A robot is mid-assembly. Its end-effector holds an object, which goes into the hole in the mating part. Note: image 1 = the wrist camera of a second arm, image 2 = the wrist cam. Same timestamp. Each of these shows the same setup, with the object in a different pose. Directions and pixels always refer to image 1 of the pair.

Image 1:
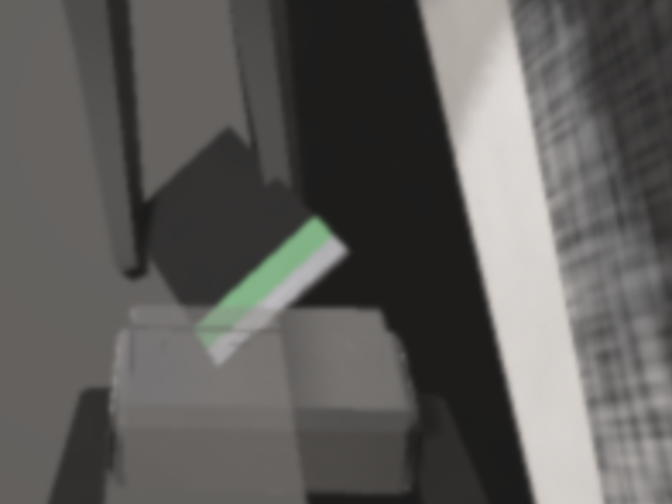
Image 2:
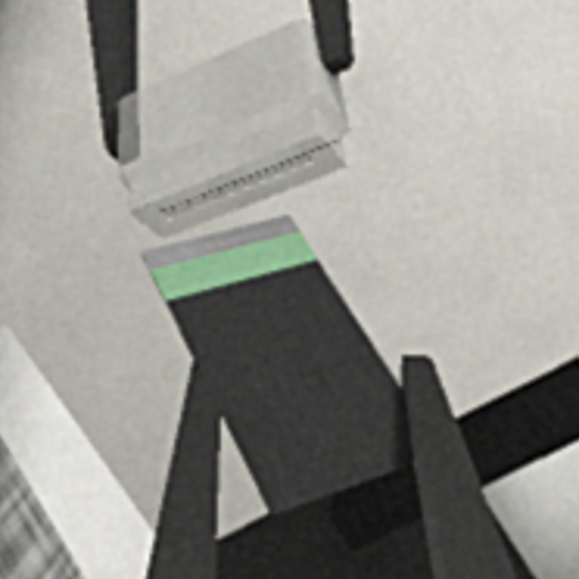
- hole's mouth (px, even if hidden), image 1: (256, 337)
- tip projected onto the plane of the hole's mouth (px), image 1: (285, 337)
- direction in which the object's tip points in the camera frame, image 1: [0.34, 0.39, -0.86]

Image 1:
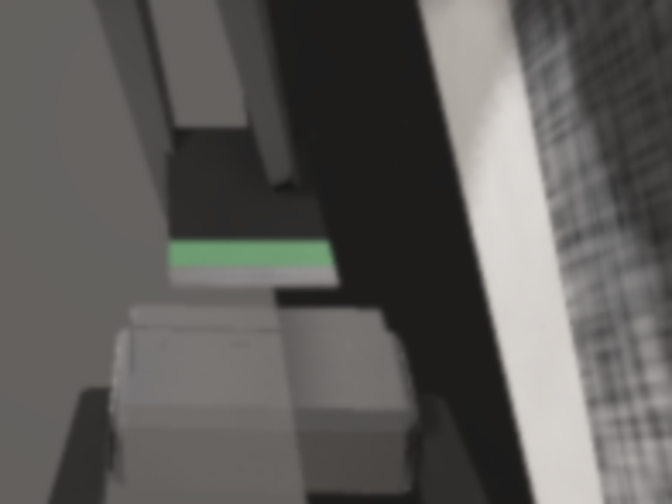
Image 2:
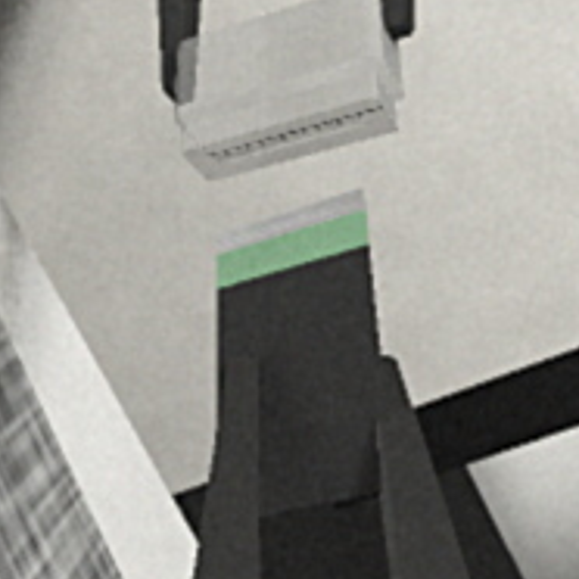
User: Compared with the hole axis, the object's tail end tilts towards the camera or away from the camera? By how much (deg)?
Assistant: towards, 4 degrees
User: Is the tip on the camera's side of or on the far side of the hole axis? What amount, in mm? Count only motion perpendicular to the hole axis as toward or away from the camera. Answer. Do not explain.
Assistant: 0 mm
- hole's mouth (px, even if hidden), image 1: (256, 337)
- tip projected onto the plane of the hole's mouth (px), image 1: (257, 337)
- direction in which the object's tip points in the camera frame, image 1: [0.04, 0.50, -0.86]

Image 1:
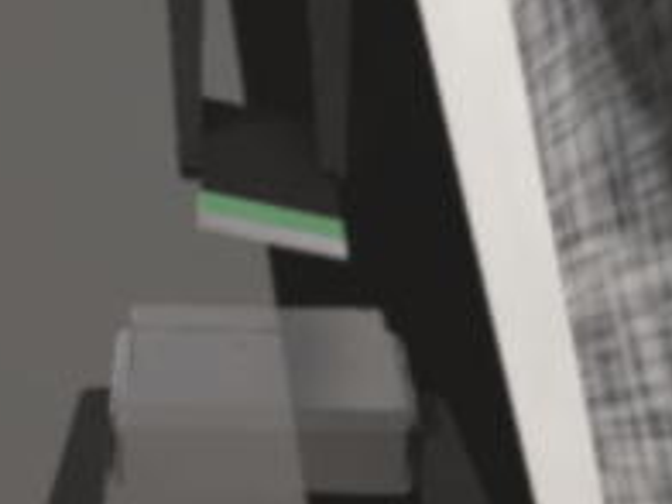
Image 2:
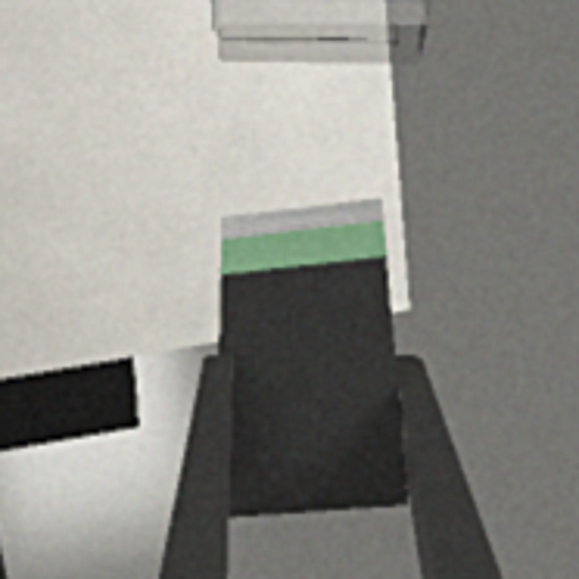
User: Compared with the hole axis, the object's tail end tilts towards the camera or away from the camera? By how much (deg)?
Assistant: towards, 2 degrees
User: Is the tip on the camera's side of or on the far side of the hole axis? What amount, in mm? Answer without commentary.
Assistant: far side, 4 mm
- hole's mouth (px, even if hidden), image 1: (256, 337)
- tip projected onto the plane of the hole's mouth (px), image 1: (284, 357)
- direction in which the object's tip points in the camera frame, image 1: [-0.02, 0.48, -0.88]

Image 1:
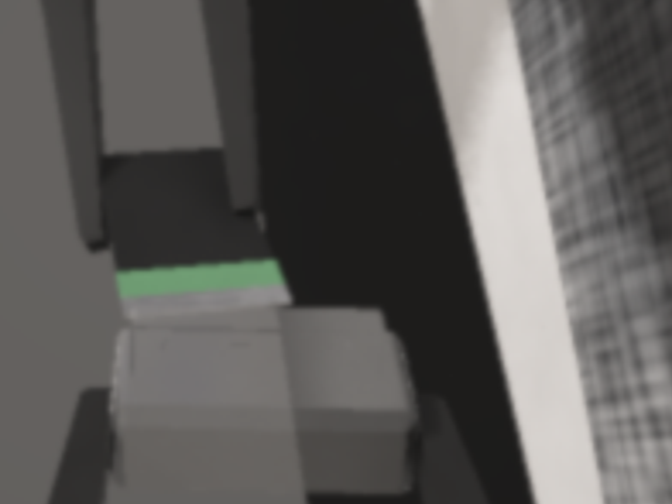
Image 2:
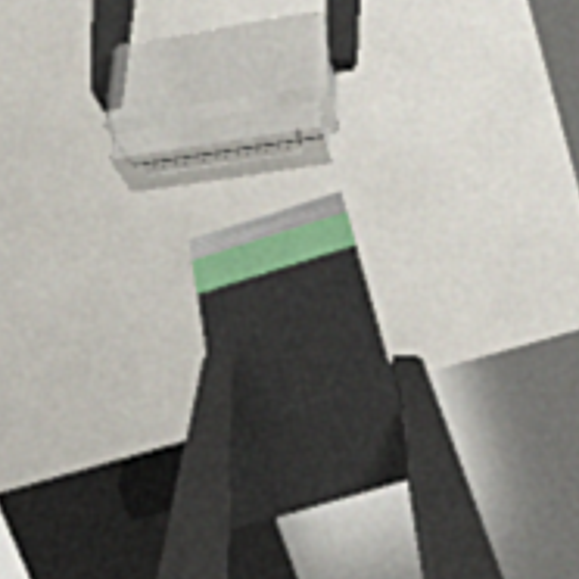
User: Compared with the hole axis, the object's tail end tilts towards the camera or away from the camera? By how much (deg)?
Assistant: towards, 4 degrees
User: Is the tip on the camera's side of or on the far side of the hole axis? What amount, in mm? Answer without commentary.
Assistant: far side, 2 mm
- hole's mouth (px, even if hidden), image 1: (256, 337)
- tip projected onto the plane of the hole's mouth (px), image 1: (208, 351)
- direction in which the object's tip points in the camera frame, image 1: [0.17, 0.49, -0.86]

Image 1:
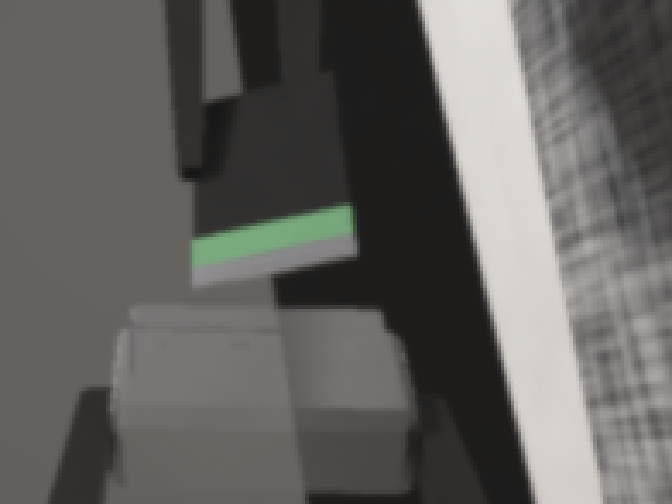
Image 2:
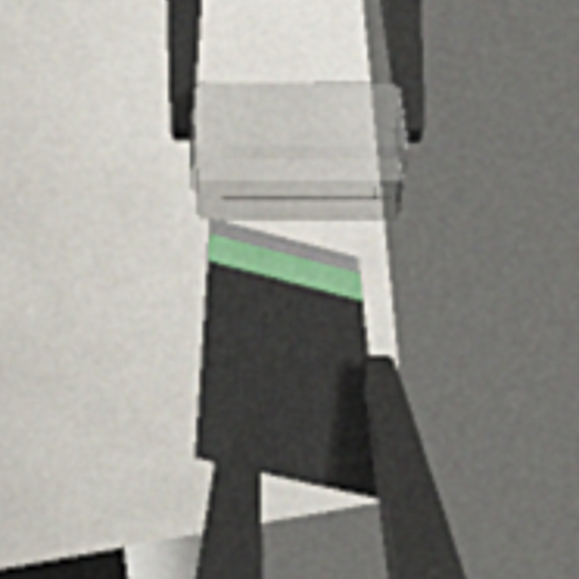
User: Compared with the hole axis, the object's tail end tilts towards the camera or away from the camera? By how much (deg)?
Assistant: towards, 11 degrees
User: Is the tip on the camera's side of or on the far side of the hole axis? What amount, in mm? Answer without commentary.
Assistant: camera's side, 3 mm
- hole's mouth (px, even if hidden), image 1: (256, 337)
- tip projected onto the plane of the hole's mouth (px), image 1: (277, 317)
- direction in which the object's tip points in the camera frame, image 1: [-0.02, 0.61, -0.79]
